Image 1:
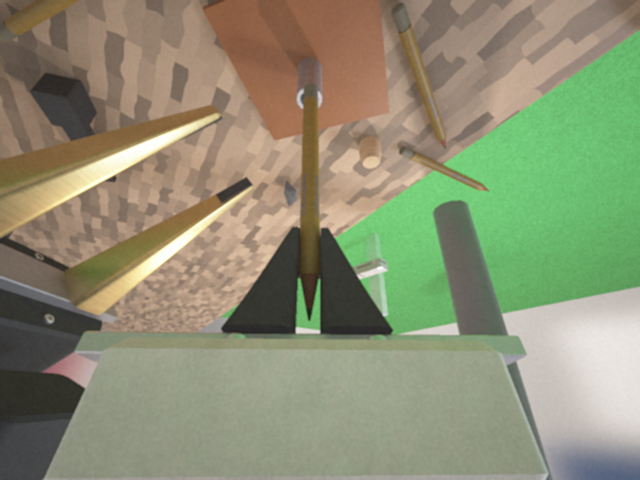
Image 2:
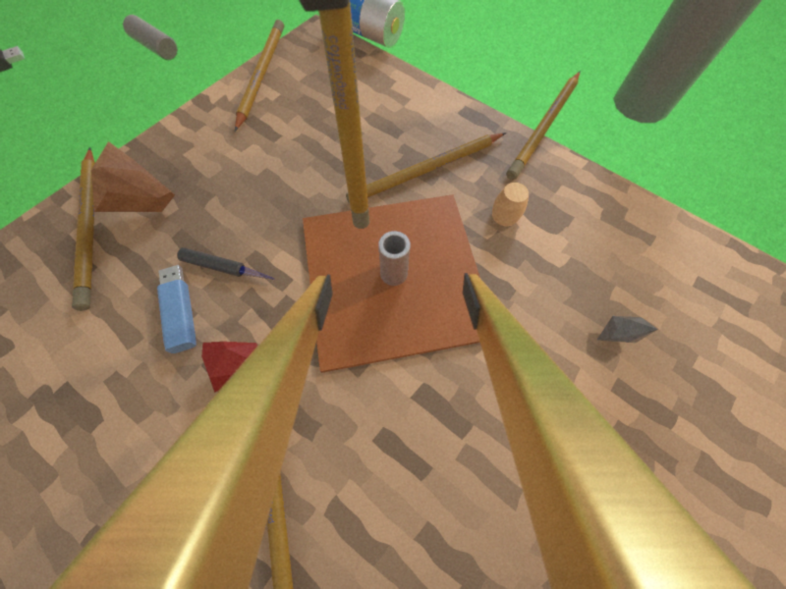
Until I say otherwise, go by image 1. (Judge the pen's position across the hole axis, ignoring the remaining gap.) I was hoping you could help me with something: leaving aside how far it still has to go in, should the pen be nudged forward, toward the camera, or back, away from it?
back
